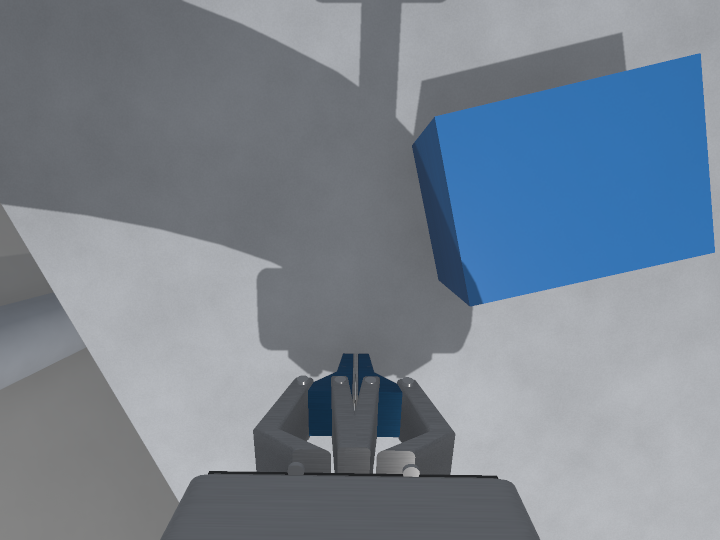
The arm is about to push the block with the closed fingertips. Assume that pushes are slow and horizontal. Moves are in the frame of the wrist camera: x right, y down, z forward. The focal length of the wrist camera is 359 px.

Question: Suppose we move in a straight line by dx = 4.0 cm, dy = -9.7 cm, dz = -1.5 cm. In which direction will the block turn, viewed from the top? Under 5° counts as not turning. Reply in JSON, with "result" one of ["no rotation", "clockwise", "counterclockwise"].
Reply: {"result": "clockwise"}

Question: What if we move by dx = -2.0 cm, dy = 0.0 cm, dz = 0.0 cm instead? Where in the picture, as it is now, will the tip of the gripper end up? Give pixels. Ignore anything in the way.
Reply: [313, 373]
